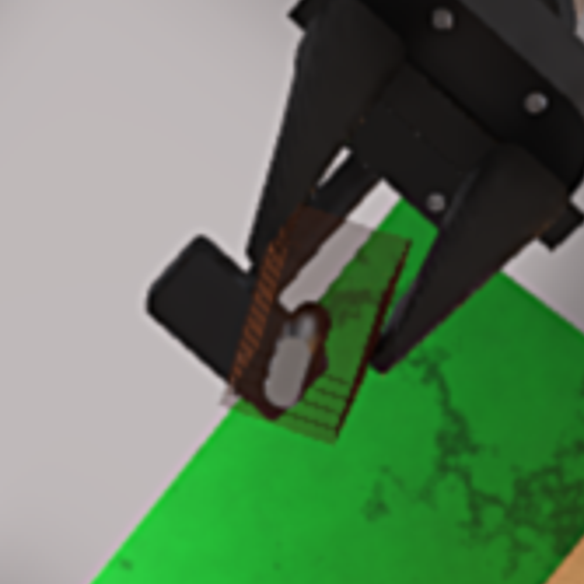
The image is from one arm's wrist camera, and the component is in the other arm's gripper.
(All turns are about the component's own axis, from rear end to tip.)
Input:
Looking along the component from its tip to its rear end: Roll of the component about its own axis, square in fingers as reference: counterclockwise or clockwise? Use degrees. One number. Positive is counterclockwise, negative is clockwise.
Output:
24
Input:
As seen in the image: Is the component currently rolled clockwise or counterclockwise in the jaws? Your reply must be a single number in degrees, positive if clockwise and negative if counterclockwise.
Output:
-24
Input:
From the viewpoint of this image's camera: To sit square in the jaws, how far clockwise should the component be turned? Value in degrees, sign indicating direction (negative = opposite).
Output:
24
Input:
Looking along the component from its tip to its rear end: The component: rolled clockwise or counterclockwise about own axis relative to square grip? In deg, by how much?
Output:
counterclockwise, 24°
